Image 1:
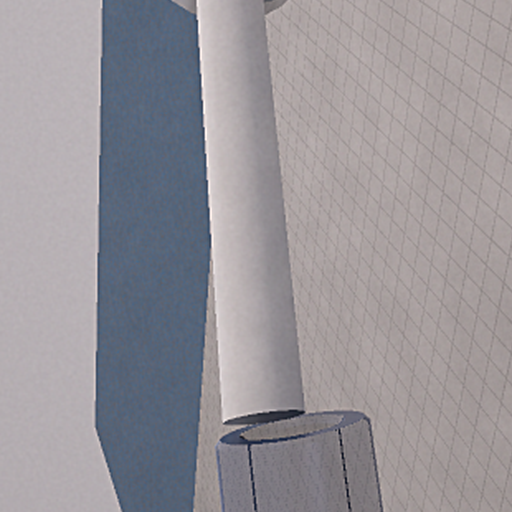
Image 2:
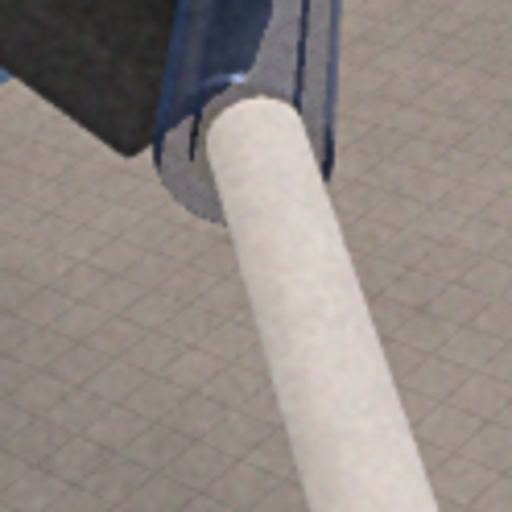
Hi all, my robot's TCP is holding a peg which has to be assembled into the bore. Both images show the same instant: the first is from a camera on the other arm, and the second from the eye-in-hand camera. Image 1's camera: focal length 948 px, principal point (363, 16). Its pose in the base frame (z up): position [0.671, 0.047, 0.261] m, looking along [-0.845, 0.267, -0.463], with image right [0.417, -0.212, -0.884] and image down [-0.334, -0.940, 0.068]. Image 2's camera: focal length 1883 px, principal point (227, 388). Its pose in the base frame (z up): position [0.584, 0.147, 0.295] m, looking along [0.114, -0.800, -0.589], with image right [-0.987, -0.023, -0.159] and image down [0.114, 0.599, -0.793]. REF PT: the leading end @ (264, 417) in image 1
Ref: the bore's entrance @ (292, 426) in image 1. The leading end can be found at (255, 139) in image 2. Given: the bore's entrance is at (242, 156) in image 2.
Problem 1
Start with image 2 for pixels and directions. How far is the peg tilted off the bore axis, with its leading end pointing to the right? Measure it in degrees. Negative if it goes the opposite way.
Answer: -15
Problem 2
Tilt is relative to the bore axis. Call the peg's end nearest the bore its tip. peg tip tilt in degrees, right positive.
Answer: -15
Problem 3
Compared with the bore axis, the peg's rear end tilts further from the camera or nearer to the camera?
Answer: Further
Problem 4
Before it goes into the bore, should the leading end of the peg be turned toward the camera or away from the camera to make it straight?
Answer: away
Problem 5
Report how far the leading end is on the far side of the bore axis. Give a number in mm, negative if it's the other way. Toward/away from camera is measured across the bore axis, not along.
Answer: -2.1
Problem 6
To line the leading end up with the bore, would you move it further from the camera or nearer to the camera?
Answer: Further
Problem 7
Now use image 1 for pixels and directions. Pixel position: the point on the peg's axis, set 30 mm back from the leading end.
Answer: (236, 75)
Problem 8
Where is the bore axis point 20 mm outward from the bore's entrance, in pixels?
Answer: (261, 170)
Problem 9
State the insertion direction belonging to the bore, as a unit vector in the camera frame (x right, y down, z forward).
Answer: [0.15, 0.96, -0.24]
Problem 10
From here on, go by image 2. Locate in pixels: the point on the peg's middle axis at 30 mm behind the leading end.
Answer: (360, 471)
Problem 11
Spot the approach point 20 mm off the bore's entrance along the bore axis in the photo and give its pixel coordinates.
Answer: (220, 345)
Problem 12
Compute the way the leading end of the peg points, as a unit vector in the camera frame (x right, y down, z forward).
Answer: [-0.18, -0.69, 0.70]
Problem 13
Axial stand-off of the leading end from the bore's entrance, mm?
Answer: 0.9 mm
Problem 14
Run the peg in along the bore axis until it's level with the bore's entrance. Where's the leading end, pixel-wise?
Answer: (255, 131)
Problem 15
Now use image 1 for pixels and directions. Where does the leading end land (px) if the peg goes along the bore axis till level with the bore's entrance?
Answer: (265, 430)
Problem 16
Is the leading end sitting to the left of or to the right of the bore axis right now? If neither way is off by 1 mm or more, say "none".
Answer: Left
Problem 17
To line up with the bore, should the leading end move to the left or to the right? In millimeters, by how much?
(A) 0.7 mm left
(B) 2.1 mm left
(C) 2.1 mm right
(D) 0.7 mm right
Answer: C
